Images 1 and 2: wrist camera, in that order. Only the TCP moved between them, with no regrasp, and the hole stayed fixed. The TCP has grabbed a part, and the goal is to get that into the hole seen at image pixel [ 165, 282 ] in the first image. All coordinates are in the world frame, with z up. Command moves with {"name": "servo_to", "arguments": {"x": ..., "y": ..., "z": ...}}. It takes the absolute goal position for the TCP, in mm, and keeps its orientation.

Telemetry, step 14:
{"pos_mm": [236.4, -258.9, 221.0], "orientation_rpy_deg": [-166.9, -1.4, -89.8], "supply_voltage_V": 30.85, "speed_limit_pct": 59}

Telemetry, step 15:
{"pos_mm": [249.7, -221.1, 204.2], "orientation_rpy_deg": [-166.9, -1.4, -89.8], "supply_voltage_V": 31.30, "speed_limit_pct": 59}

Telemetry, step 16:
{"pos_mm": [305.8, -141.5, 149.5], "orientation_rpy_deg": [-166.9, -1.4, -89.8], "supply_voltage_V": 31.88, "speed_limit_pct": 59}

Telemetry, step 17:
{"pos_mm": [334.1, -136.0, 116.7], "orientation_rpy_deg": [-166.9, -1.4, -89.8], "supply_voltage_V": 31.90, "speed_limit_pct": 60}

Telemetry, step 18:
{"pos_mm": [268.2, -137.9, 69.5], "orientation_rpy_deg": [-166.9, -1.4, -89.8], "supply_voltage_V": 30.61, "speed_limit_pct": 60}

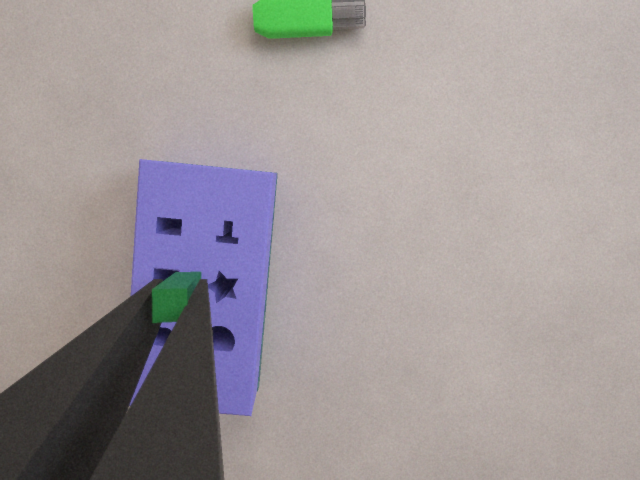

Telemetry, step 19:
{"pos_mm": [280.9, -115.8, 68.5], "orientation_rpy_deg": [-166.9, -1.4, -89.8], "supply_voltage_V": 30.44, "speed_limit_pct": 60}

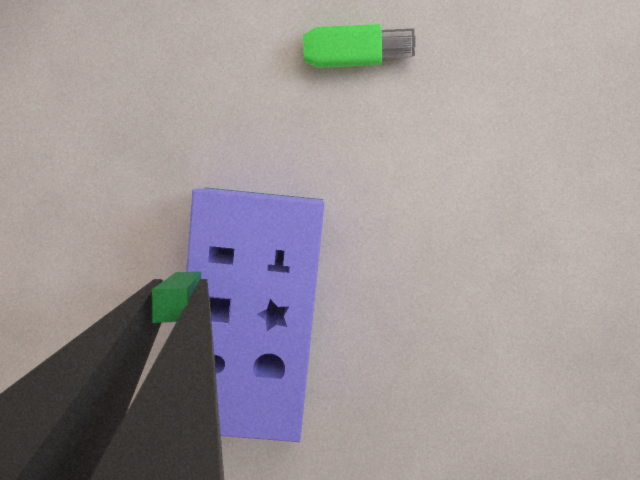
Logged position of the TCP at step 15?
[249.7, -221.1, 204.2]

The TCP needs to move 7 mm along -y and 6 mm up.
{"name": "servo_to", "arguments": {"x": 280.9, "y": -122.8, "z": 74.5}}
